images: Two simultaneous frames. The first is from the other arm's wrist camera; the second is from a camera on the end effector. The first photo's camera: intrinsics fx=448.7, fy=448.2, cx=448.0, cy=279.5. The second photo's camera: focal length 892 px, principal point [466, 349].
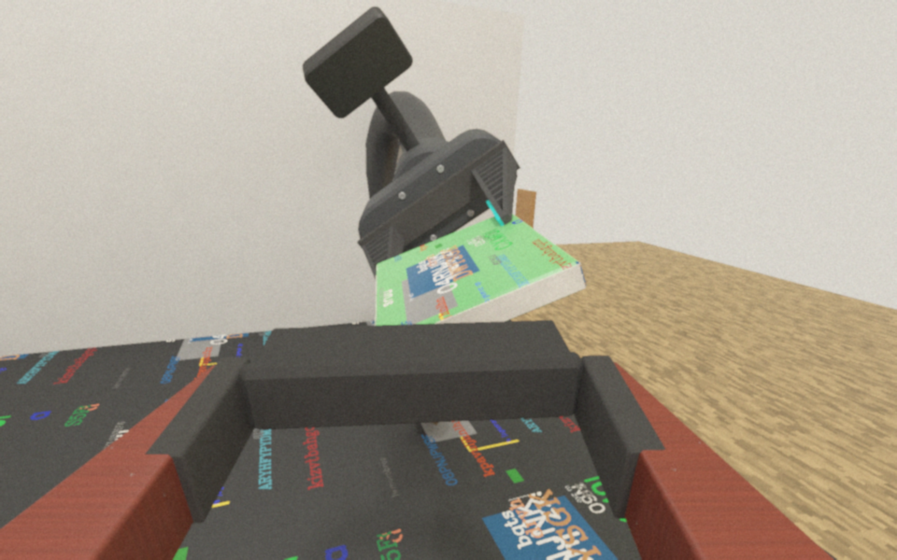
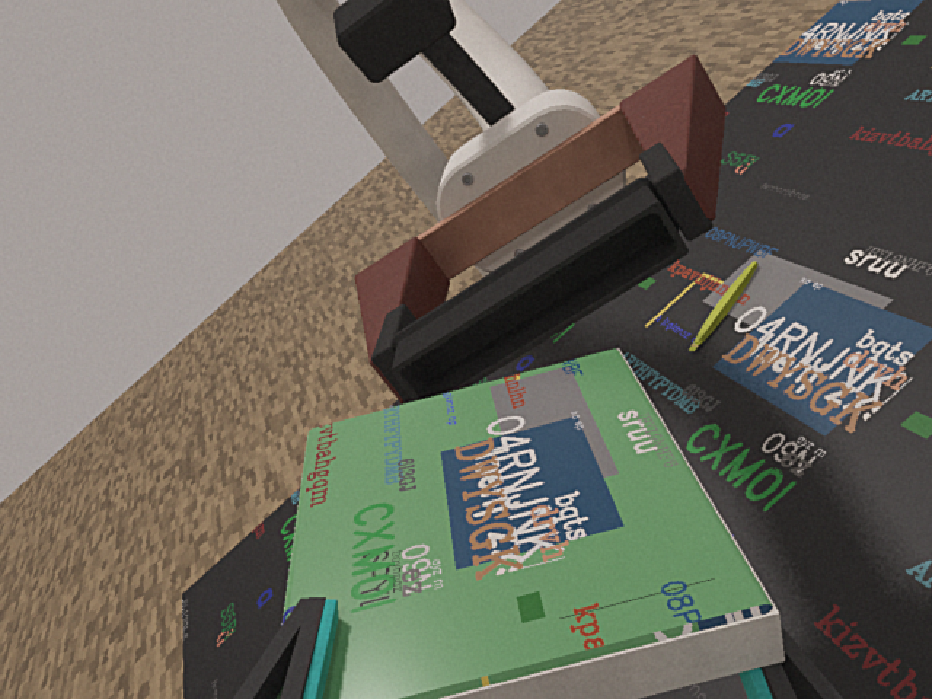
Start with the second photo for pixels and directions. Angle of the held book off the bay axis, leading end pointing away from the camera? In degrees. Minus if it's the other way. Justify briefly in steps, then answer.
Leading end at [467, 406]
50 mm back along its center line: [491, 526]
If it were straight, that would be at [464, 523]
The difference has a component of 4.7 px away from the camera
At about 4.28 px/mm, that's 4.7 / 4.28 = 1.1 mm
Its tail end leans asin(1.1 / 50) = 1° that way, so its leading end points towards the camera
Final answer: -1
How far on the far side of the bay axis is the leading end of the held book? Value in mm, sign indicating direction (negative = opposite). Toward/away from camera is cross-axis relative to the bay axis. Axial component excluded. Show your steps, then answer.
The second photo: leading end at [467, 406], bay at [535, 313]
The first photo: leading end at [482, 317], bay at [416, 347]
Let g be the gap along the axis, d the offset away from the second photo's camera, and s the offset to the right in the second photo
s ≈ -18.6 mm
In the second photo it looks 20.1 mm out along the axis: 0.37 g + 0.92 d + 0.1 s = 20.1
In the first photo it looks 10.5 mm out along the axis: 0.54 g - 0.71 d - 0.45 s = 10.5
Solving: g = 23.1 mm, d = 14.6 mm
Final answer: 14.6
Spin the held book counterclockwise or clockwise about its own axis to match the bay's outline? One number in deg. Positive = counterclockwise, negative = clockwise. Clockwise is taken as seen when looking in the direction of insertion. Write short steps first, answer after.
Across its leading end, its midline runs from [315, 446] to [620, 366]
Matched to the bay, that would run from [341, 488] to [600, 319]
So it's rolled about 20° clockwise
Final answer: 20
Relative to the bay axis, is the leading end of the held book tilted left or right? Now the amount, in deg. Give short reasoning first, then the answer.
Leading end at [467, 406]
50 mm back along its center line: [491, 526]
If it were straight, that would be at [464, 523]
The difference has a component of 27.0 px right
At about 5.1 px/mm, that's 27.0 / 5.1 = 5.3 mm
Its tail end leans asin(5.3 / 50) = 6° that way, so its leading end points left
Final answer: Left, 6°
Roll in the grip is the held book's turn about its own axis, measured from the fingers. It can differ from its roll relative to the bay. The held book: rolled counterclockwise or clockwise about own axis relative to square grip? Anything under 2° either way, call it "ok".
Counterclockwise
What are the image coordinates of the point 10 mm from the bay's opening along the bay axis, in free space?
[537, 327]
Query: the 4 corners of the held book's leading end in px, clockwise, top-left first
[309, 430], [616, 349], [623, 383], [321, 462]
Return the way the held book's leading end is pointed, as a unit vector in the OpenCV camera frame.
[-0.09, -0.41, 0.91]
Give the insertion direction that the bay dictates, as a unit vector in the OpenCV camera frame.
[0.01, -0.40, 0.92]
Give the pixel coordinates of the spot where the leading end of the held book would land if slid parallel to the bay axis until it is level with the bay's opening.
[468, 367]
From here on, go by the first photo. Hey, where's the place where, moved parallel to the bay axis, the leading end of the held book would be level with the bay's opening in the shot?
[492, 353]
